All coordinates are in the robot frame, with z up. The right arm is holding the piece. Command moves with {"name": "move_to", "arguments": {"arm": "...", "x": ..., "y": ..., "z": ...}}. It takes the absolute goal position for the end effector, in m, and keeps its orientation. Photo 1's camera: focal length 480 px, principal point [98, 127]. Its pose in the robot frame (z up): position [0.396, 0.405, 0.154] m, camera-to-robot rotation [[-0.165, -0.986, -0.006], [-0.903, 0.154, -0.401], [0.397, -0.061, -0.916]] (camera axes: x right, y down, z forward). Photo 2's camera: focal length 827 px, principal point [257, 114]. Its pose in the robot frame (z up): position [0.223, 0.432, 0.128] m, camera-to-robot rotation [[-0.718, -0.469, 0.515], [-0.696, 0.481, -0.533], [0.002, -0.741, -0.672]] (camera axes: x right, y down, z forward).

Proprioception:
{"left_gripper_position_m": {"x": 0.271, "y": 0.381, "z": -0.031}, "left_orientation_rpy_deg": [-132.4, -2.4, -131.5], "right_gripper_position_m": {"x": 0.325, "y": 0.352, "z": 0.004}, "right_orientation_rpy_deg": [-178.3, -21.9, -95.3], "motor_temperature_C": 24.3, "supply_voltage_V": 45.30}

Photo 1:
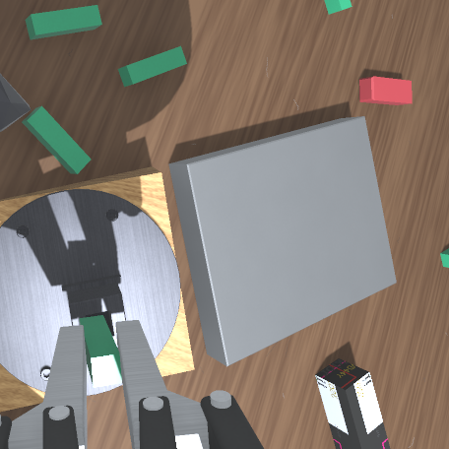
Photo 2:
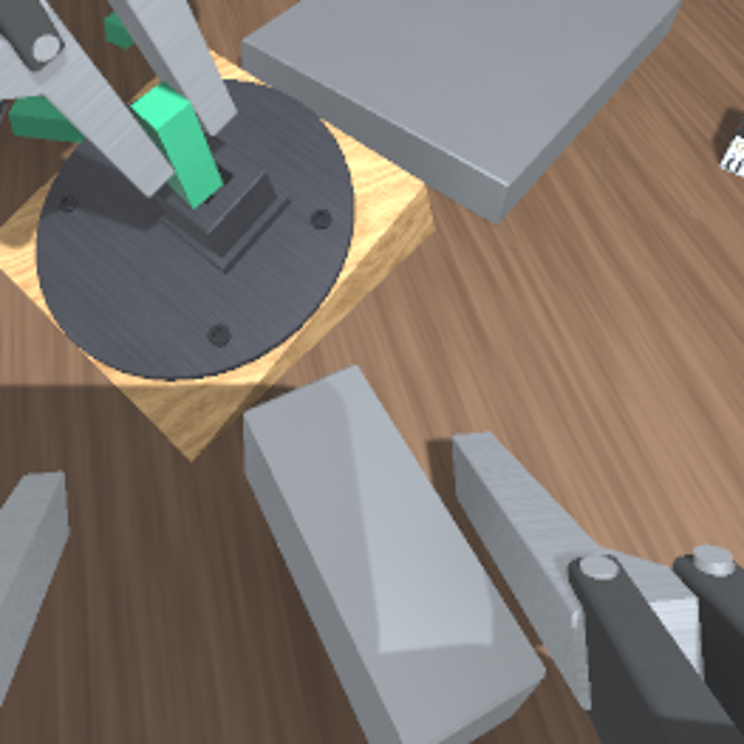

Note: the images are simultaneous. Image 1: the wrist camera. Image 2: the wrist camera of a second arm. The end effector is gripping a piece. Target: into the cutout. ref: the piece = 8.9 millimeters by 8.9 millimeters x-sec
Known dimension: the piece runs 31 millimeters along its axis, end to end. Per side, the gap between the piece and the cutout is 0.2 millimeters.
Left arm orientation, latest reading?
[-132.4, -2.4, -131.5]
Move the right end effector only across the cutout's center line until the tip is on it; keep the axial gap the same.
{"name": "move_to", "arguments": {"arm": "right", "x": 0.325, "y": 0.349, "z": 0.005}}
